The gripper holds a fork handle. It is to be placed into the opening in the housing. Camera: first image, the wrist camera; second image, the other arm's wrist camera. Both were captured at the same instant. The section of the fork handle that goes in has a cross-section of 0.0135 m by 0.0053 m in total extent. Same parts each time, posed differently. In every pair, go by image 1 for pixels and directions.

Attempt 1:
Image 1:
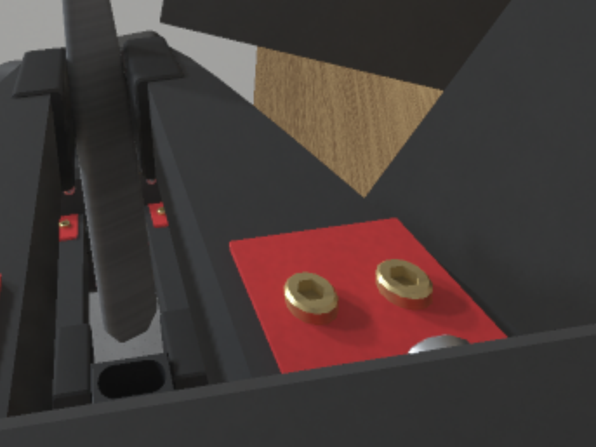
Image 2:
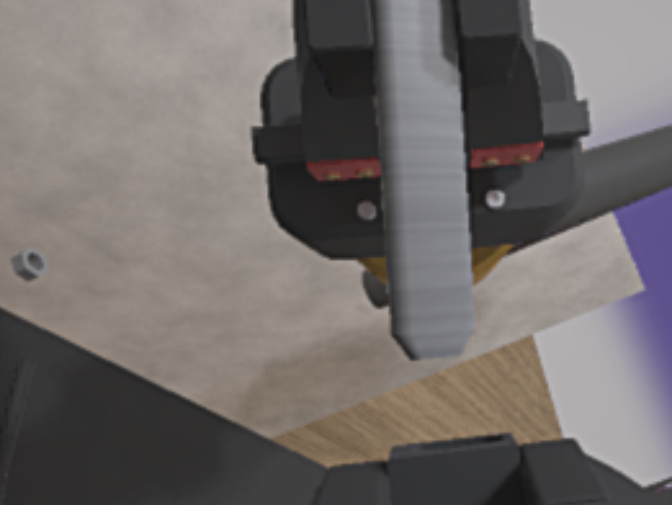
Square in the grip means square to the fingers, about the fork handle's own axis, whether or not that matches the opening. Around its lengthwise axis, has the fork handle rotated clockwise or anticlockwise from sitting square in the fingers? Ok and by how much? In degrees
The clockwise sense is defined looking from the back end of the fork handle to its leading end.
19.7° anticlockwise
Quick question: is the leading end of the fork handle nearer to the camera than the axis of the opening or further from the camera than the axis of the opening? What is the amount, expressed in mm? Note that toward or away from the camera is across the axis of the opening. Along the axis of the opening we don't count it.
0.9 mm nearer
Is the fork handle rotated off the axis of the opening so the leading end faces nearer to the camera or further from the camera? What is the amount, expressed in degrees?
2.6° nearer
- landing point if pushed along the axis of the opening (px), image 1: (137, 381)

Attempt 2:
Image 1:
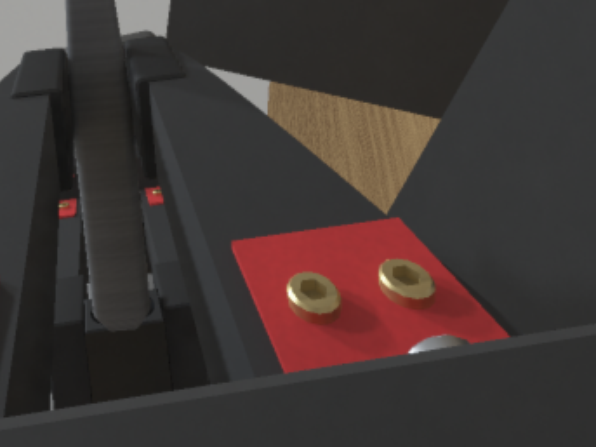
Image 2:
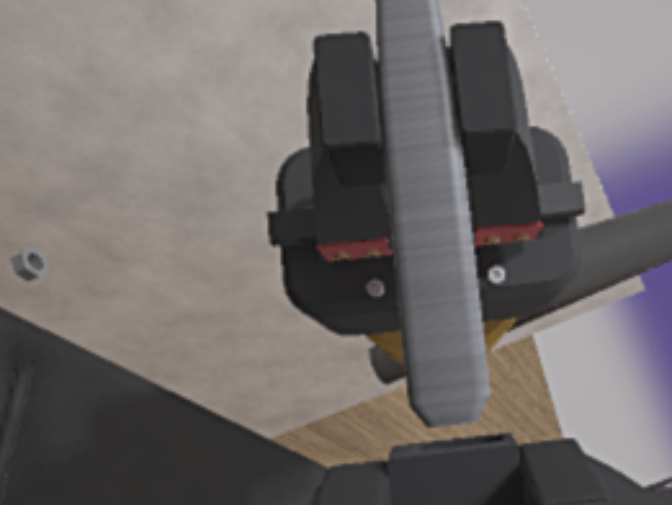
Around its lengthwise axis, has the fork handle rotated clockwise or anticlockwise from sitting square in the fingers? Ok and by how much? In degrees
4.4° clockwise
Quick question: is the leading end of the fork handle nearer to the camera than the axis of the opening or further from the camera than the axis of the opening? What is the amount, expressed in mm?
7.2 mm nearer
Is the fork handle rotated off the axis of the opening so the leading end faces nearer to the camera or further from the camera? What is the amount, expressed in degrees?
5.8° further
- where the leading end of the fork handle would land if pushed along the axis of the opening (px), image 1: (124, 331)

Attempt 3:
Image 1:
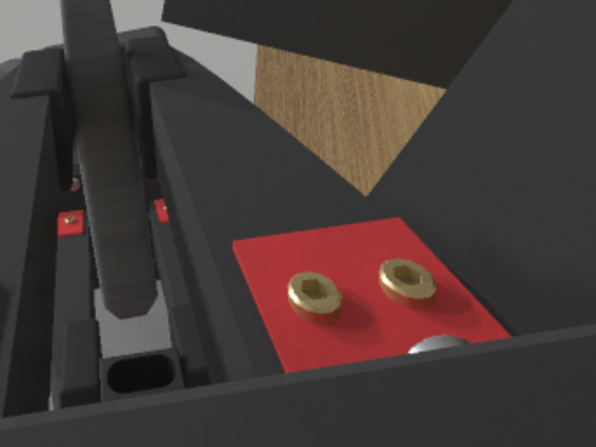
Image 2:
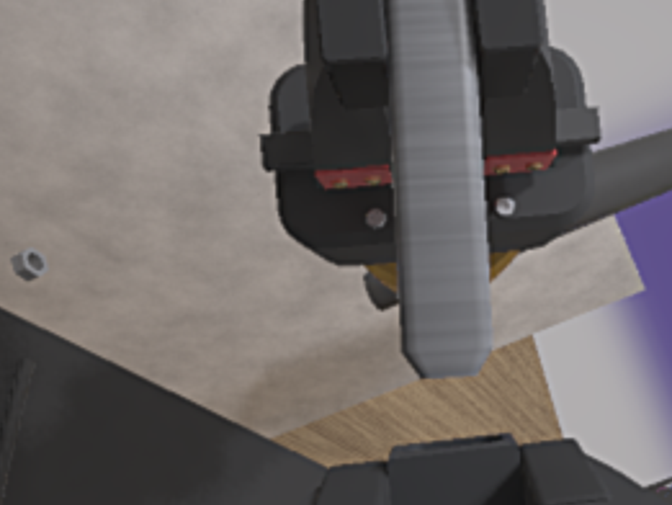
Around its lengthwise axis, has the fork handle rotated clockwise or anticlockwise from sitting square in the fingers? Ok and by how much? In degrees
0.1° anticlockwise
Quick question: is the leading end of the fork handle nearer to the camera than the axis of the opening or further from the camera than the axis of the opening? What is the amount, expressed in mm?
6.1 mm further
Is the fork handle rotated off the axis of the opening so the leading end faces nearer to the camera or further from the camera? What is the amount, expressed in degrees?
3.2° further
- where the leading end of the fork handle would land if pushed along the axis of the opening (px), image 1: (136, 349)

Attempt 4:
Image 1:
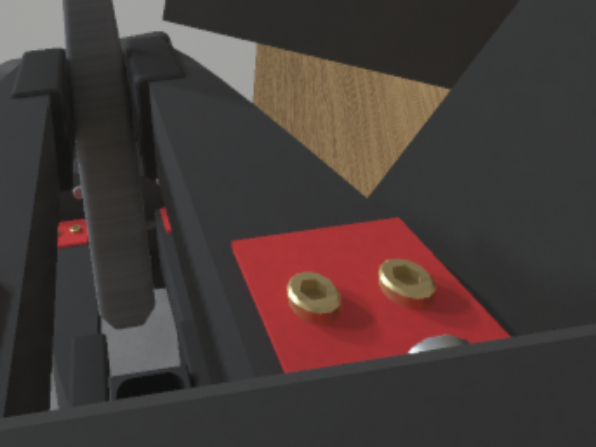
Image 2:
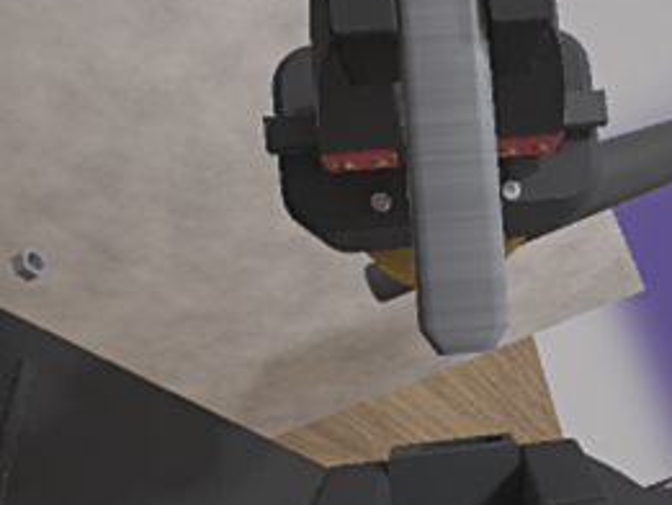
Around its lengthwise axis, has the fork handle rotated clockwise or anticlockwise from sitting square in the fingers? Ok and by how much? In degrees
0.0°
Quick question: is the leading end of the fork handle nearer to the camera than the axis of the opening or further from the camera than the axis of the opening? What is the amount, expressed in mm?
5.4 mm further
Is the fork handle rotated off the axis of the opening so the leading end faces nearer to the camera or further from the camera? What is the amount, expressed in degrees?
0.0°
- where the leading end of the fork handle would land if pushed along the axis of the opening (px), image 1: (134, 371)

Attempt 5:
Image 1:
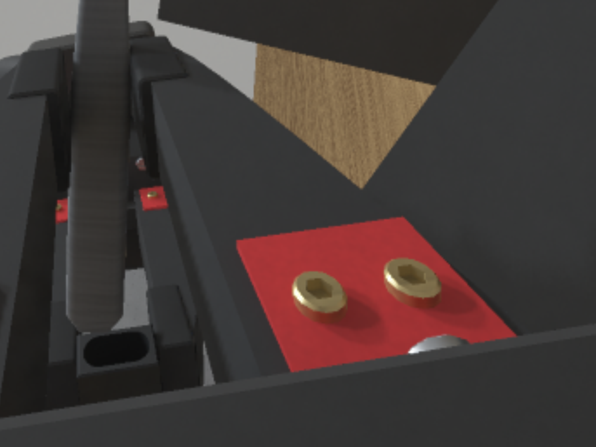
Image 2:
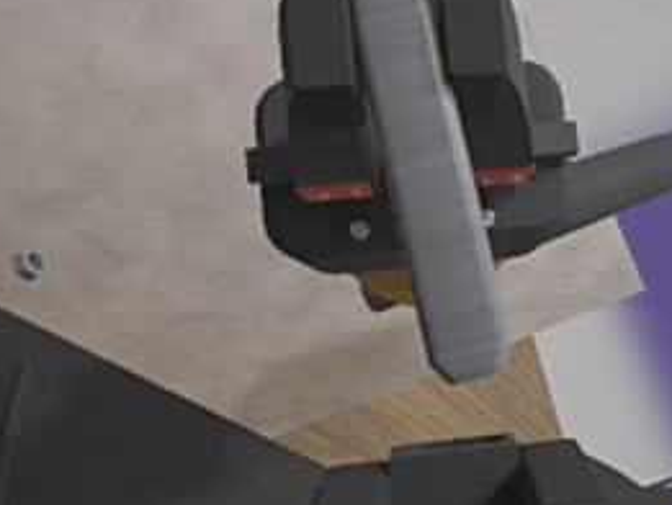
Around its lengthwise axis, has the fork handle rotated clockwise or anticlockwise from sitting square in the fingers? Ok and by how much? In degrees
4.2° clockwise
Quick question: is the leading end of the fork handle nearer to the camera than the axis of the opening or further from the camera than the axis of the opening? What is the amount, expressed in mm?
2.2 mm nearer
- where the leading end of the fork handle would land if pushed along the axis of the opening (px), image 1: (97, 360)
